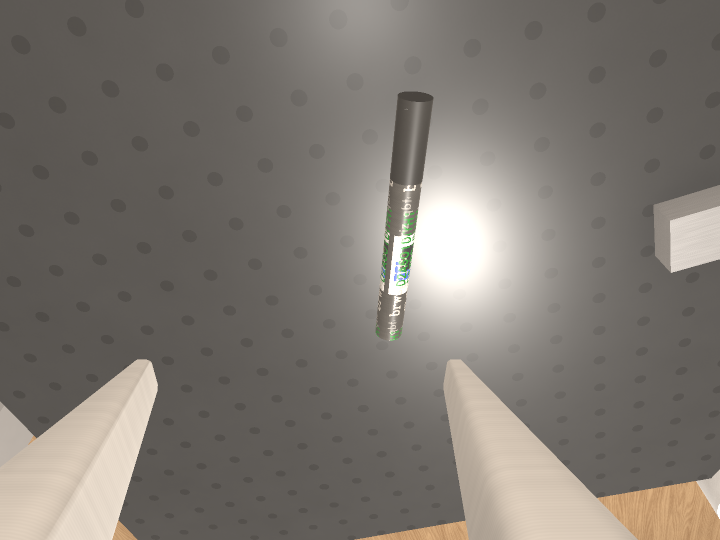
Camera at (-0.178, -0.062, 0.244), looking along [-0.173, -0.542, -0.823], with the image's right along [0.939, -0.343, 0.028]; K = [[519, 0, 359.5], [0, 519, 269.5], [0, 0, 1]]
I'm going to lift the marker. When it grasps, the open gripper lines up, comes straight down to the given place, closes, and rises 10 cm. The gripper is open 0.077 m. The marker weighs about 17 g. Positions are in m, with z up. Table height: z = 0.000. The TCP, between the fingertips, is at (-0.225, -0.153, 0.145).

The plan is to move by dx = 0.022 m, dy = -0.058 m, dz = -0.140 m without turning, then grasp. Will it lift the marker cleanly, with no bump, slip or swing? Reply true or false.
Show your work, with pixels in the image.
Open fingertips: (327, 244) and (469, 245)
Their height above the table: 0.005 m
Way in: clear.
The fingers overlap it by 0.011 m from their tips.
Width at the pads: 0.015 m
Once gripped, the pads press on it head-on.
Weight: about 17 g
Center of mass: (400, 230), 0.010 m horizontally from the middle of where it's gripped
The pads can hold that.
Answer: true
